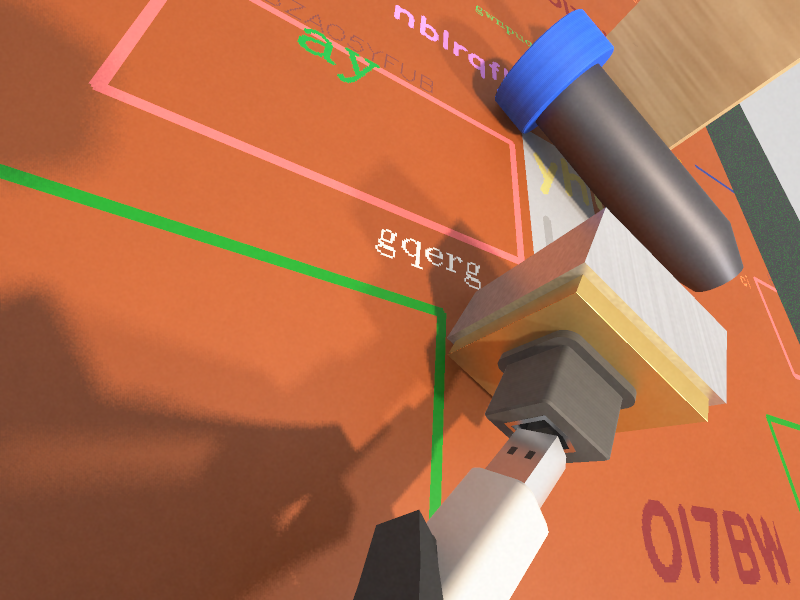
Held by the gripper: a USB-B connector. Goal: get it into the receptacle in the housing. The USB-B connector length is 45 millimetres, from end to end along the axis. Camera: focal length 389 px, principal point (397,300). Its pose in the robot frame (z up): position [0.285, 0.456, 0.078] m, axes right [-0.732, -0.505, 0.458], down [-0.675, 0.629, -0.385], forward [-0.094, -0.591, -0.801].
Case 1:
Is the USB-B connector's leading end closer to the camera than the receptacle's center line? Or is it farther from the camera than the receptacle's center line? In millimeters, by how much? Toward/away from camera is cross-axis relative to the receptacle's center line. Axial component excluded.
Farther, 1 mm

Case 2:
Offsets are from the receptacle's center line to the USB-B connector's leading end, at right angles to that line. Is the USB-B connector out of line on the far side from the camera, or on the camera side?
On the far side from the camera, 1 mm.

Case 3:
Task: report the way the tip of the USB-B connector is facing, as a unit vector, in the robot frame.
[-0.25, -0.97, 0.03]

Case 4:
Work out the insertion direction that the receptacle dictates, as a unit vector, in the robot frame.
[0.00, -1.00, 0.00]

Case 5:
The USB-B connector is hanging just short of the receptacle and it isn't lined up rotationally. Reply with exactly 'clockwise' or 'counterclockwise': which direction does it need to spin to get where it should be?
counterclockwise

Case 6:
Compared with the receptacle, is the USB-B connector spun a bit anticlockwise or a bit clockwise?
clockwise

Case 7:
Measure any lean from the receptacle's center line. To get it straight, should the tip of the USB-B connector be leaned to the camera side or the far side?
Lean it 8° to the camera side.

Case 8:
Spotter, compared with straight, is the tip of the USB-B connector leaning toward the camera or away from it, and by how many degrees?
Away from the camera, 8°

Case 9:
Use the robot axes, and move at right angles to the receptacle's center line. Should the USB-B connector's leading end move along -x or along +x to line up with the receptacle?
+x

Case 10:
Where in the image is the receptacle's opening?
(541,436)

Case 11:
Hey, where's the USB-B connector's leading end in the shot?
(544,447)

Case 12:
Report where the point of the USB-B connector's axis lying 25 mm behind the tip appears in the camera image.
(460,565)

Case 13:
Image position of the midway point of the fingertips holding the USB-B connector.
(431,574)

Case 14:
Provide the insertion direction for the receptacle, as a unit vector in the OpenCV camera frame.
[0.50, -0.63, 0.59]

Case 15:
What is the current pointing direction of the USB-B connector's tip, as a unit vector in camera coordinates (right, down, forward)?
[0.69, -0.45, 0.57]

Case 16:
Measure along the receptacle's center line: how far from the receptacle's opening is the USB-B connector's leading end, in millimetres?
1 mm

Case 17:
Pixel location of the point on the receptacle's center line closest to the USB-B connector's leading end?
(539,442)

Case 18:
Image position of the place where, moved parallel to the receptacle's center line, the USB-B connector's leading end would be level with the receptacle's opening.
(546,441)
